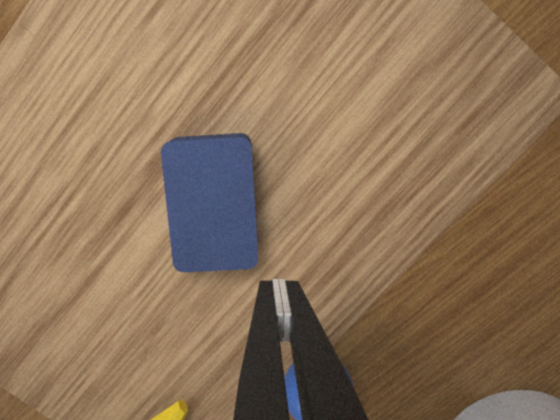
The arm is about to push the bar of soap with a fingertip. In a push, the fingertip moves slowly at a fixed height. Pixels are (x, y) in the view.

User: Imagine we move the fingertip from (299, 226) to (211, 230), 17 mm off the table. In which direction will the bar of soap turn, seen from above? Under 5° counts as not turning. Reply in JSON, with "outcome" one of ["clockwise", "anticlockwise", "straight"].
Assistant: {"outcome": "clockwise"}
